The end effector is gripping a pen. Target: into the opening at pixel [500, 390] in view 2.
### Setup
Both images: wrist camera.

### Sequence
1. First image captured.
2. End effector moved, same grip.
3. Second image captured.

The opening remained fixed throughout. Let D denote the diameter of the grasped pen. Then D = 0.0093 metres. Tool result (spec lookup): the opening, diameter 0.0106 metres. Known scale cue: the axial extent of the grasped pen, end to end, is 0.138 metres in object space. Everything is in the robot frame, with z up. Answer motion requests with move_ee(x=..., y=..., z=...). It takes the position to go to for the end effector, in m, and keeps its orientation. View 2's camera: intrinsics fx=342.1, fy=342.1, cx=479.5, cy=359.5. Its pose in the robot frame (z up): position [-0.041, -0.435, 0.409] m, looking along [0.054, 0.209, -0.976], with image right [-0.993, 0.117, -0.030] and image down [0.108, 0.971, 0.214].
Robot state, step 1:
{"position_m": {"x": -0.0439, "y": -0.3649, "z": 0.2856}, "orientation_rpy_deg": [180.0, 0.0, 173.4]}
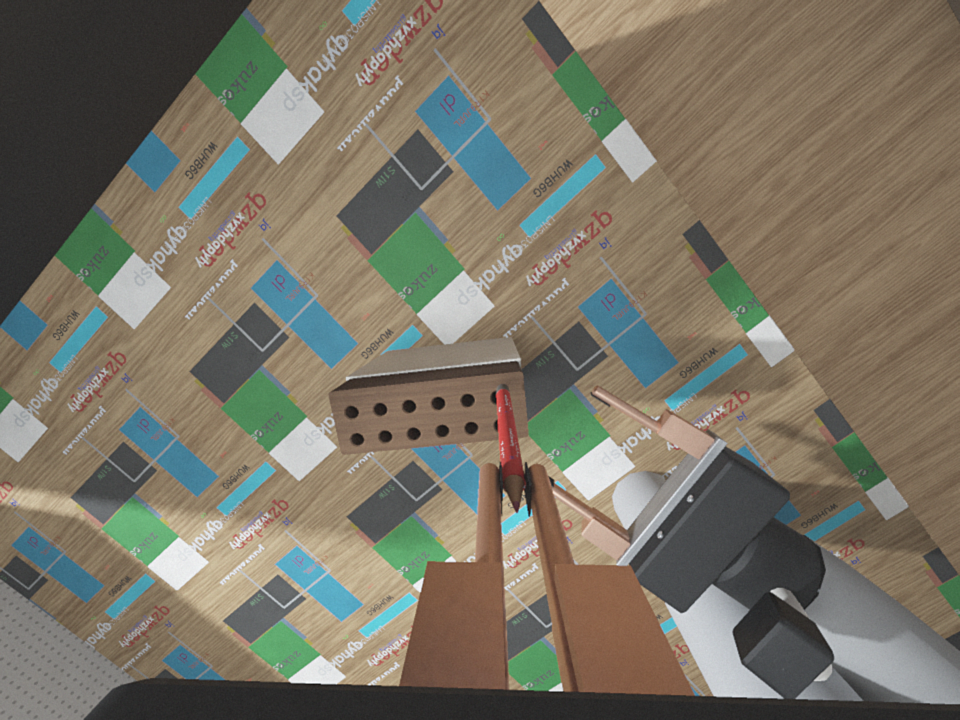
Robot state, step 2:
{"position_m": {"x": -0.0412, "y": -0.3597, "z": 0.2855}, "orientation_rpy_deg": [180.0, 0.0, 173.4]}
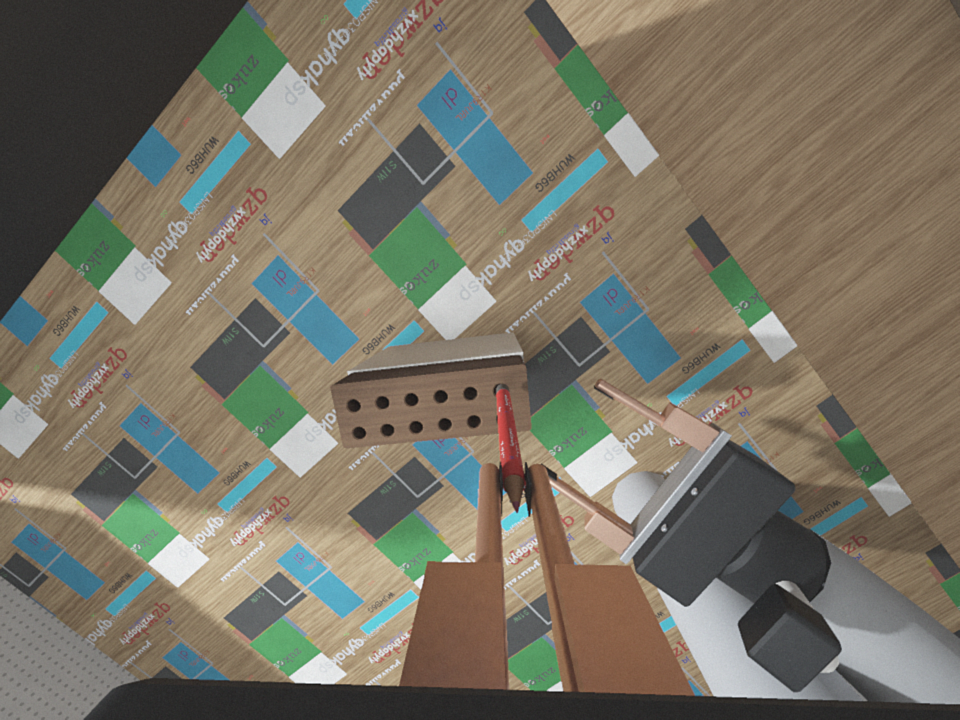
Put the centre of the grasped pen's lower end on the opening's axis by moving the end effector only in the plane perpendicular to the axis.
move_ee(x=-0.0396, y=-0.3560, z=0.2855)
